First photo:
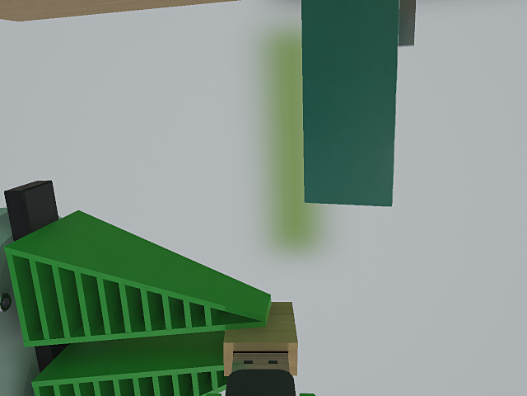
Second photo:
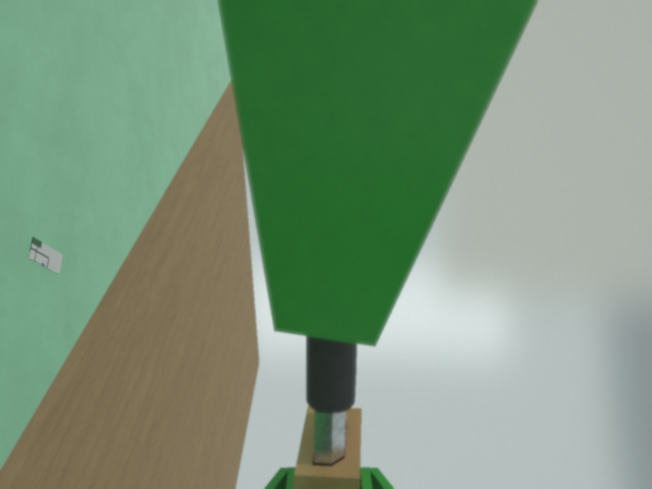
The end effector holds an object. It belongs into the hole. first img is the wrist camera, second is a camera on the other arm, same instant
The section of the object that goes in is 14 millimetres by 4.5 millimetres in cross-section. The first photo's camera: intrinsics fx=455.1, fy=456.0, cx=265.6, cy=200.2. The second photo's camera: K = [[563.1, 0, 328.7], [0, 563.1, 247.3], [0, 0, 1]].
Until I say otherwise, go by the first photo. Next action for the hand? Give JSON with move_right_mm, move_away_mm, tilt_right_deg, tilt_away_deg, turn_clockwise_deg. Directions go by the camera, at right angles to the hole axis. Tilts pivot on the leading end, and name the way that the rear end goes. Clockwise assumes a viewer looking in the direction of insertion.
{"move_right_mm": 0.0, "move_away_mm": -0.1, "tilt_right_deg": 0, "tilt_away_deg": 0, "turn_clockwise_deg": 0}
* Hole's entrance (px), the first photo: (260, 359)
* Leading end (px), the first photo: (260, 360)
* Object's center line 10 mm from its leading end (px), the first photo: (260, 384)
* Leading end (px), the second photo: (331, 437)
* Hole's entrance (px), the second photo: (331, 438)
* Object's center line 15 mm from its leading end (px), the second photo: (332, 352)
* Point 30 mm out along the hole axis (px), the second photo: (333, 261)
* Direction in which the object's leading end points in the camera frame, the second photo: [-0.01, 0.97, 0.26]
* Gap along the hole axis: 0.2 mm
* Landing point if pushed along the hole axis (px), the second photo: (331, 438)
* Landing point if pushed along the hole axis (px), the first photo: (260, 359)
